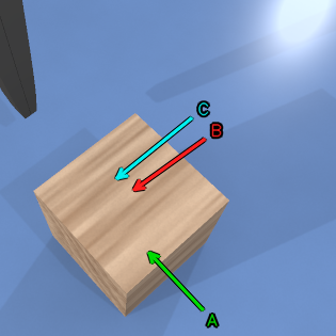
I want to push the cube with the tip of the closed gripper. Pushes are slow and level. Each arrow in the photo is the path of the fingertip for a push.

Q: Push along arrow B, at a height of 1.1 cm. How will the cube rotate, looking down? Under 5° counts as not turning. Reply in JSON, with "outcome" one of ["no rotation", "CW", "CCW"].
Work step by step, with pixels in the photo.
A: The push goes from (204, 139) to (134, 189).
In the photo, it goes mostly left.
The center of mass is at (130, 220). Projected to the push's height, it's at (129, 231).
The push's line passes above the center of mass.
Pushing left, above the center of mass, turns it counterclockwise.
Answer: {"outcome": "CCW"}
